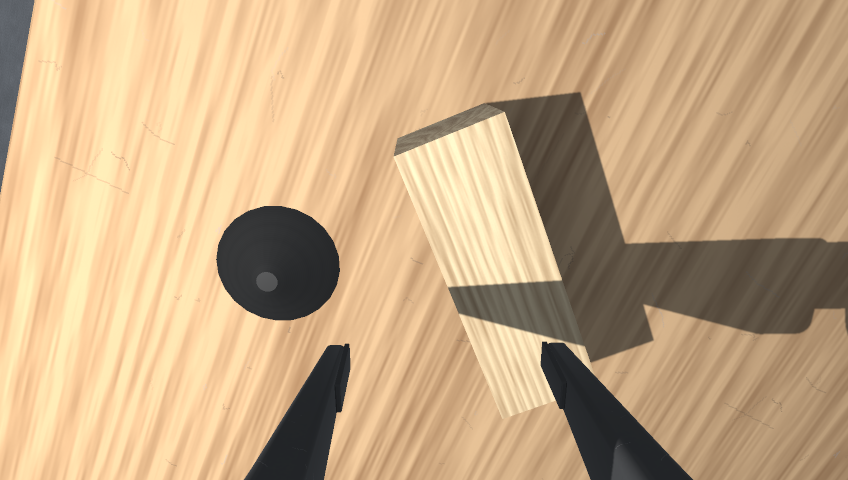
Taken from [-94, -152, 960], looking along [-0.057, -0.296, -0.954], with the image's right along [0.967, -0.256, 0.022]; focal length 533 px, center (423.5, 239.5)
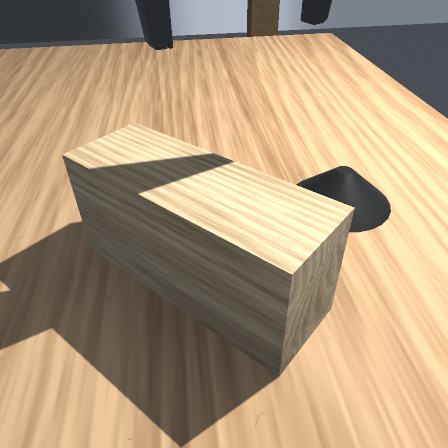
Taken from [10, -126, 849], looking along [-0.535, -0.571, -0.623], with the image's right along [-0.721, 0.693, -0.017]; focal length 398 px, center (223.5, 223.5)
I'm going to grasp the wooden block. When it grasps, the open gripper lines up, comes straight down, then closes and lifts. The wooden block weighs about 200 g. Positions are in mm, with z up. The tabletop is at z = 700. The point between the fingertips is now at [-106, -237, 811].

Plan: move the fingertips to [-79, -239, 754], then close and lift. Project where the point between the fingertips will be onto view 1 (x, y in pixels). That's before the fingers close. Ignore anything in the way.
[501, 273]

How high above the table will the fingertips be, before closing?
54 mm

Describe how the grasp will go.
It's held firmly, and lifts cleanly.
